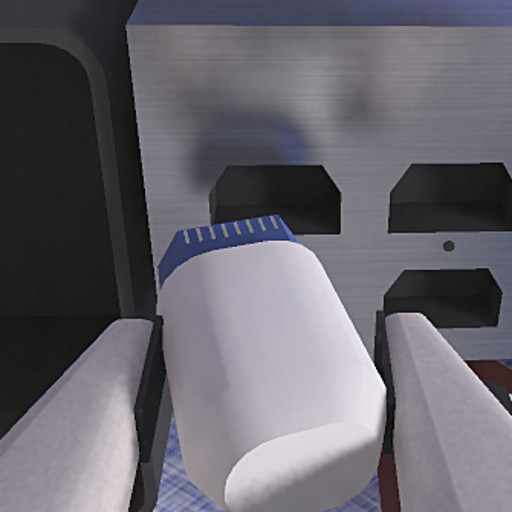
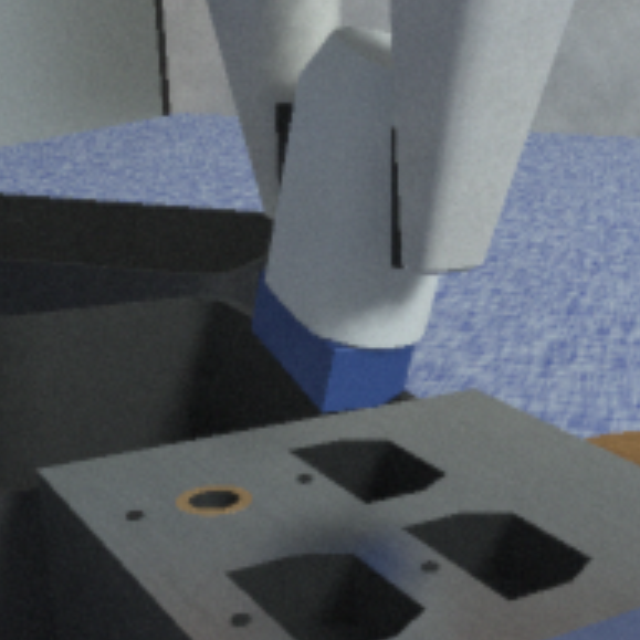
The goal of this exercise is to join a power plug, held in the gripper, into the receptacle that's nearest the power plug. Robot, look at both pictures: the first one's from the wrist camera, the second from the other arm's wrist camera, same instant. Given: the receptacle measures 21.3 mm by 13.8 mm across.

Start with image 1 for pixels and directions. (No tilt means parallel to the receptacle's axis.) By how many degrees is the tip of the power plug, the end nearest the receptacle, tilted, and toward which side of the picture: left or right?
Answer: 15° to the left

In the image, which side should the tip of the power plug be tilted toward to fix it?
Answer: Right
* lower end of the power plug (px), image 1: (230, 260)

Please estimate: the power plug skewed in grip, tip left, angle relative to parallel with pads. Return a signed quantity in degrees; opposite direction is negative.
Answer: 15

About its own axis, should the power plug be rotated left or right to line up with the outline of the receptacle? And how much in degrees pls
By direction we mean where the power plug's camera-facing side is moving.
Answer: 0 degrees

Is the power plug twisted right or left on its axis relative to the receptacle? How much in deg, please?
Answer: 0 degrees
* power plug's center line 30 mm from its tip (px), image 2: (377, 144)

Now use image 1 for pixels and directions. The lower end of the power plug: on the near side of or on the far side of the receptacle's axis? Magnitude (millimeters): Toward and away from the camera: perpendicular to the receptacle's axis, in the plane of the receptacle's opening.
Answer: far side, 2.7 mm
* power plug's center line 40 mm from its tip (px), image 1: (303, 469)
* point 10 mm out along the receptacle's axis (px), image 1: (273, 239)
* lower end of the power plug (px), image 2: (331, 366)

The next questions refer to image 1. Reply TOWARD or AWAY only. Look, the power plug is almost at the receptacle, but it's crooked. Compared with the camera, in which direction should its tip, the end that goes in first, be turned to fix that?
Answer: TOWARD

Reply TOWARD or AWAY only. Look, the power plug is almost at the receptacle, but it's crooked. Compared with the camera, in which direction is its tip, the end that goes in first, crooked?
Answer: AWAY
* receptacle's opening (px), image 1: (275, 201)
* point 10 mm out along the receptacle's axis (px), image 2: (371, 392)
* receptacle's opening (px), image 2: (371, 465)
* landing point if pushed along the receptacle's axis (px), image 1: (235, 212)
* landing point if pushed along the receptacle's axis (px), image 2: (333, 453)
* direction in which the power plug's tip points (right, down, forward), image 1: [-0.34, -0.38, 0.86]

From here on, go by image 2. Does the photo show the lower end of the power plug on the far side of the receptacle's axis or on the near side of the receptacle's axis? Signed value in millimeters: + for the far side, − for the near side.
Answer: 4.7
